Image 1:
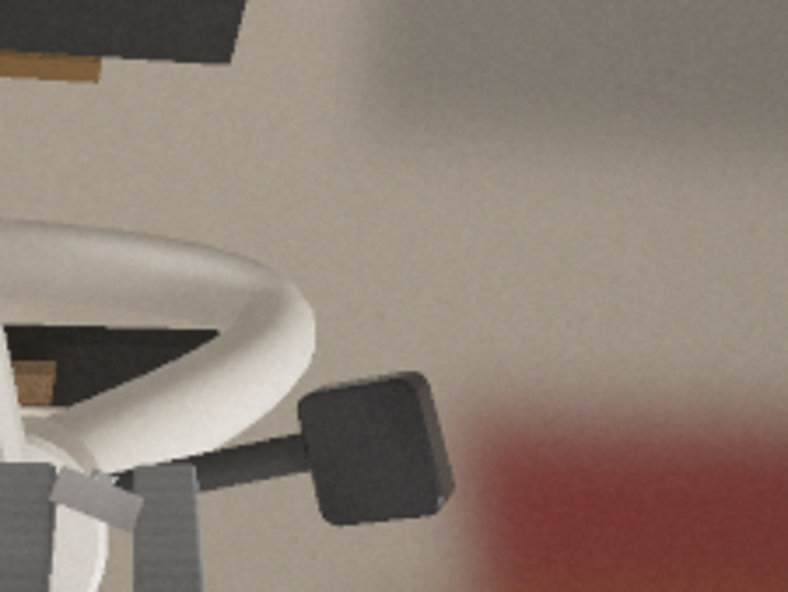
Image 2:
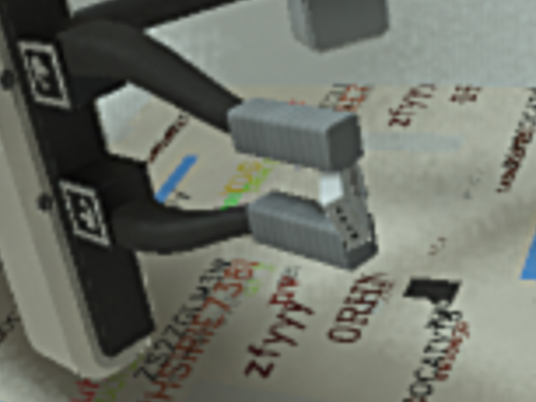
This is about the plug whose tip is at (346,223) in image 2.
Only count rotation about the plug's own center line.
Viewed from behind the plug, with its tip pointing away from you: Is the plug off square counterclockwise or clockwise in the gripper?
clockwise
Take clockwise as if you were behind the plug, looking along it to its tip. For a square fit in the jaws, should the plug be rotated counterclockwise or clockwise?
counterclockwise
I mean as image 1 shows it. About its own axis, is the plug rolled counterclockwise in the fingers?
no
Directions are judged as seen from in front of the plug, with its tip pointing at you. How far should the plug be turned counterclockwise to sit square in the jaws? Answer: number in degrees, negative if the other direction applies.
-21
